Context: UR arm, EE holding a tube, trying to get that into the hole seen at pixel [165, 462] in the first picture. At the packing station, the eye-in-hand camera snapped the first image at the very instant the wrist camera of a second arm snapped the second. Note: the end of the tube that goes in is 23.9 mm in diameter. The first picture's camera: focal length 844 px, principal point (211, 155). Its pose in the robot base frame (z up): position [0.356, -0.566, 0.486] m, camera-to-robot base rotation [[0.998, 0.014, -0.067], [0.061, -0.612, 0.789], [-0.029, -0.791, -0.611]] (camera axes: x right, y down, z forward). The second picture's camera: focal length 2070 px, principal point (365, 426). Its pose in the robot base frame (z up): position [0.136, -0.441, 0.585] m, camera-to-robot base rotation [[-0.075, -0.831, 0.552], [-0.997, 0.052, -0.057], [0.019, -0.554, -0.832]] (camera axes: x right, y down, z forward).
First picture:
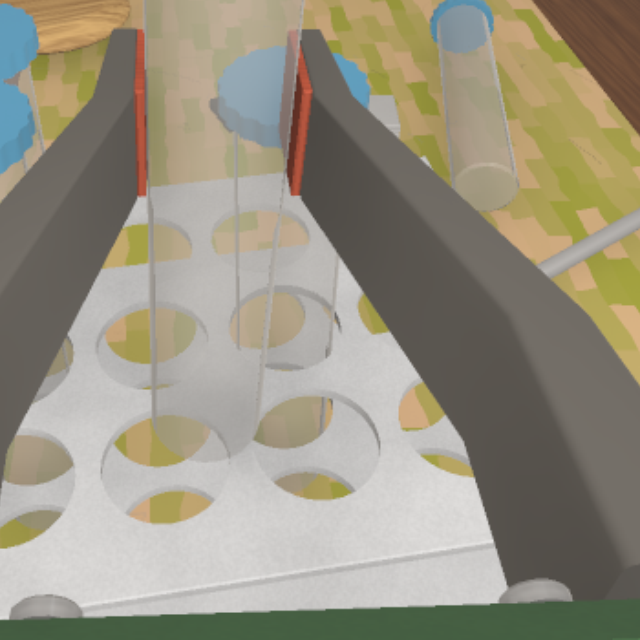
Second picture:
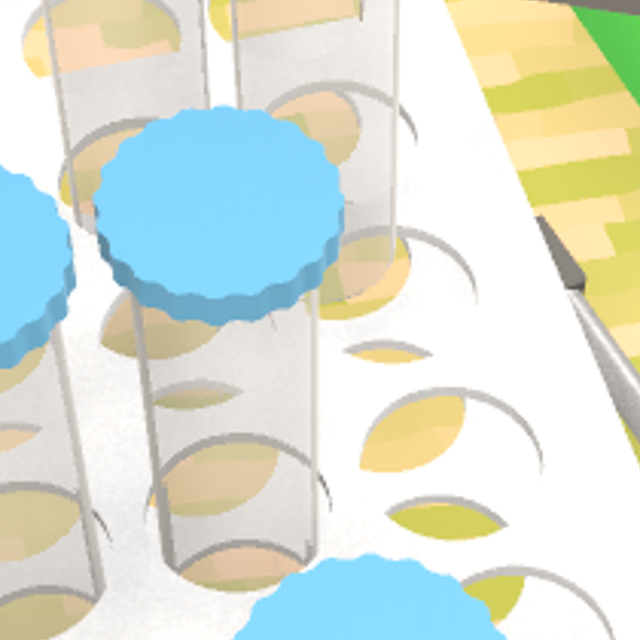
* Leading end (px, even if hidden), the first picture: (205, 416)
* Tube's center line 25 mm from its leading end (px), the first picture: (208, 342)
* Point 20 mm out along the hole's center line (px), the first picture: (159, 405)
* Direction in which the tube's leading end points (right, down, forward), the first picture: [-0.03, 0.79, 0.61]
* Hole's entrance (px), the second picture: (390, 292)
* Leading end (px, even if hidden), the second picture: (320, 250)
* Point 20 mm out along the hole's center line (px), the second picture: (394, 212)
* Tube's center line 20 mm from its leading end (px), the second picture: (318, 162)
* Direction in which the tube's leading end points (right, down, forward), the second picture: [0.00, 0.60, 0.80]
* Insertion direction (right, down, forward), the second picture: [-0.02, 0.55, 0.83]
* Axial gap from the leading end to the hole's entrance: 1.7 mm
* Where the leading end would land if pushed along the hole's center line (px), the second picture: (320, 256)
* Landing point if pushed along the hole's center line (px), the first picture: (205, 421)

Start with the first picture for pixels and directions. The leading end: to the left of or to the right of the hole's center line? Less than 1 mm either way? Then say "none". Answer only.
Right

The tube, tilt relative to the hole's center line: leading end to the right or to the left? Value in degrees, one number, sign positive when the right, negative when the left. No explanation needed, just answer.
-3

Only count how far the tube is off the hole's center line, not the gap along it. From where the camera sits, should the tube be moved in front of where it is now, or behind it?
in front
